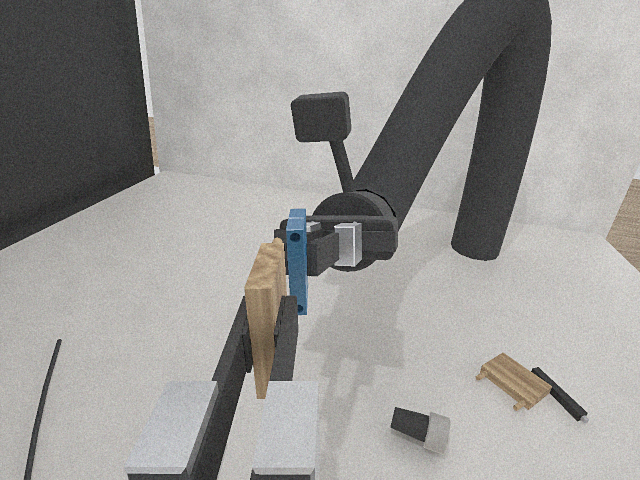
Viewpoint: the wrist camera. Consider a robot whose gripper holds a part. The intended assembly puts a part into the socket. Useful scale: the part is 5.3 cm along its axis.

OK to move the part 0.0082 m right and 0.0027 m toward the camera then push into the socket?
Yes. It's already straight, so go ahead.
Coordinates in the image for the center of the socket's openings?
(296, 274)
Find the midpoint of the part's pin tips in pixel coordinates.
(280, 278)
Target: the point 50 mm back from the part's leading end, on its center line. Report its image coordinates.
(264, 342)
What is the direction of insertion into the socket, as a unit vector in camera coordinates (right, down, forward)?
[-0.02, -0.38, 0.92]
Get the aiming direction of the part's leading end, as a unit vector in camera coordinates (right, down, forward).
[0.01, -0.40, 0.91]
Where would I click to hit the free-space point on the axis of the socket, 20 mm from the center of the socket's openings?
(294, 294)
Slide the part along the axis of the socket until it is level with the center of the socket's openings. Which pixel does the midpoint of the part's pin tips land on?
(280, 276)
